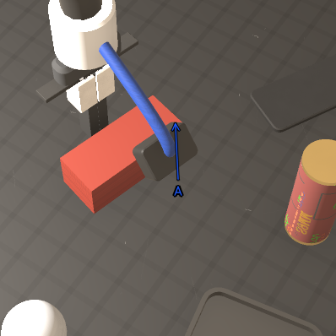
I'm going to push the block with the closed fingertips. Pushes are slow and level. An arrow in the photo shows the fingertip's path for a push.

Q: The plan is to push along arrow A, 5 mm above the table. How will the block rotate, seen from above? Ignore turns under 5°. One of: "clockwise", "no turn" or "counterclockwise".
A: counterclockwise
